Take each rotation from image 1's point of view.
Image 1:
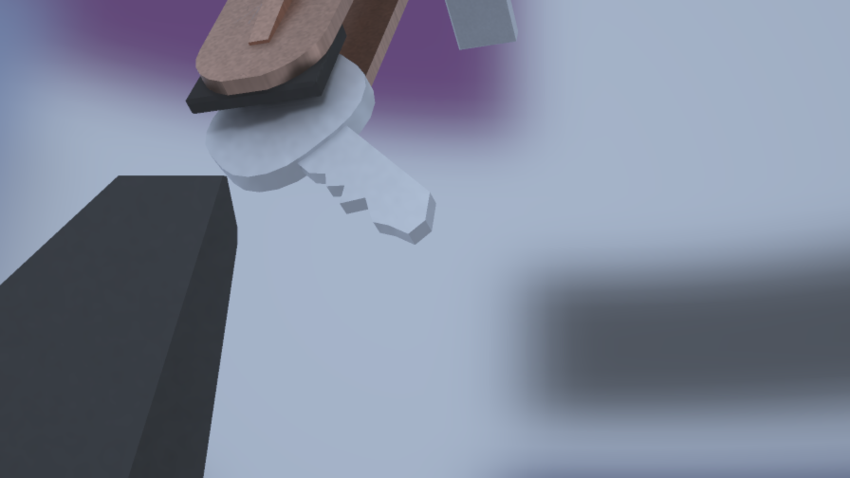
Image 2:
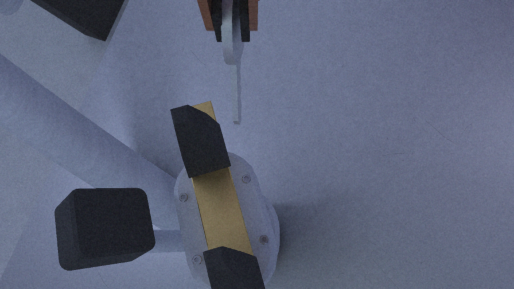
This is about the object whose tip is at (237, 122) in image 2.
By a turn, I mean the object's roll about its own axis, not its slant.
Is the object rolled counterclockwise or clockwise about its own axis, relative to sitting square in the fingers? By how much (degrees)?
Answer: 7° counterclockwise
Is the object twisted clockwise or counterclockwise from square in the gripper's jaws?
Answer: counterclockwise
